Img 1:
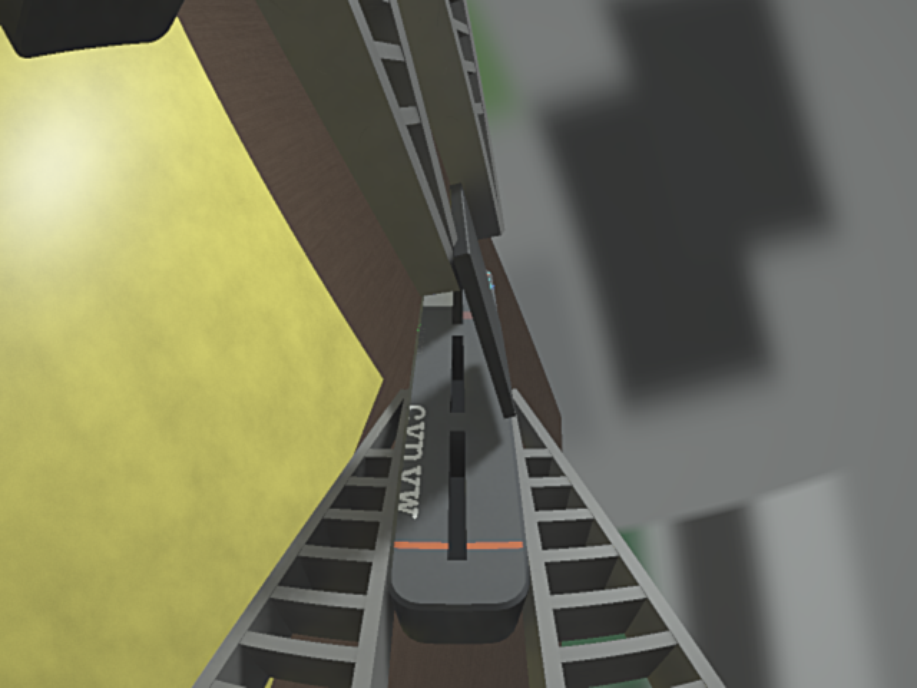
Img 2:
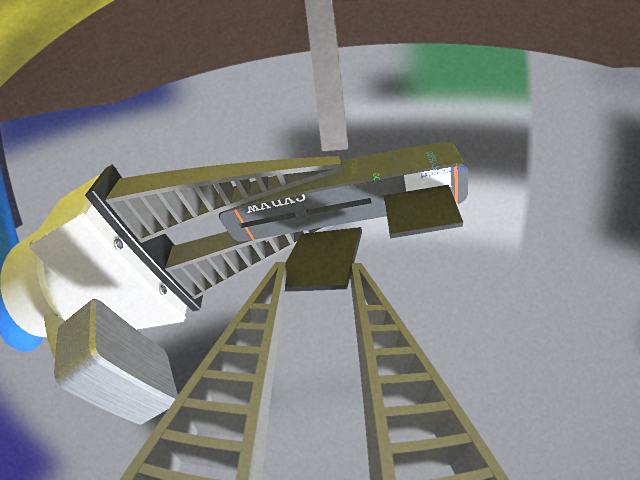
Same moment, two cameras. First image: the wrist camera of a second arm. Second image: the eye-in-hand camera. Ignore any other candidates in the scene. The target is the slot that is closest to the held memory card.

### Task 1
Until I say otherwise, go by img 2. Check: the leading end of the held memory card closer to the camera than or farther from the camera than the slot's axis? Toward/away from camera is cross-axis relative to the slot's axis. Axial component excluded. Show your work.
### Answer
Img 2: leading end at [331, 232], slot at [338, 206]
Img 1: leading end at [502, 368], slot at [457, 369]
Let g be the gap along the axis, d the offset away from img 2's camera, and s the offset to the right in img 2
s ≈ -2.4 mm
In img 2 it looks 9.9 mm out along the axis: 0.65 g + 0.76 d + 0.01 s = 9.9
In img 1 it looks 0.3 mm out along the axis: 0.79 g - 0.17 d + 0.59 s = 0.3
Solving: g = 4.2 mm, d = 9.5 mm
So: farther
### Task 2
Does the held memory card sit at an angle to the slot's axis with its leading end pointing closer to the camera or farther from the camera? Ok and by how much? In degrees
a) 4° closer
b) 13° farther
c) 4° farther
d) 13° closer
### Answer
b
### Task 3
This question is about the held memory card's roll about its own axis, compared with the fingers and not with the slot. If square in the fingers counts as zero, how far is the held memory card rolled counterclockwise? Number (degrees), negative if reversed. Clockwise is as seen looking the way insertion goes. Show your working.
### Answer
Across its leading end, its midline runs from [302, 235] to [361, 229]
Square in the fingers, that would run from [300, 228] to [362, 237]
So it's rolled about 17° counterclockwise
So: +17
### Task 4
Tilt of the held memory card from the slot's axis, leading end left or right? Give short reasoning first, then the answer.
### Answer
Leading end at [331, 232]
30 mm back along its center line: [309, 284]
If it were straight, that would be at [327, 299]
The difference has a component of 18.5 px left
At about 3.22 px/mm, that's 18.5 / 3.22 = 5.7 mm
Its tail end leans asin(5.7 / 30) = 11° that way, so its leading end points right
So: right
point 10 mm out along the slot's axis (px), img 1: [457, 327]
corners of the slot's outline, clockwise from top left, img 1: [451, 335], [463, 335], [464, 412], [450, 412]
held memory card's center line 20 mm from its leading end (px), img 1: [477, 280]
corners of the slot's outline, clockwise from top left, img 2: [305, 210], [370, 197], [371, 203], [307, 215]
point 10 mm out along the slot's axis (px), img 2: [337, 225]
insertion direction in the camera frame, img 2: [0.06, -0.73, 0.68]
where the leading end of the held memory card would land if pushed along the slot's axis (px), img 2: [331, 224]
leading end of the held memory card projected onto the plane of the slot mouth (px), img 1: [501, 385]
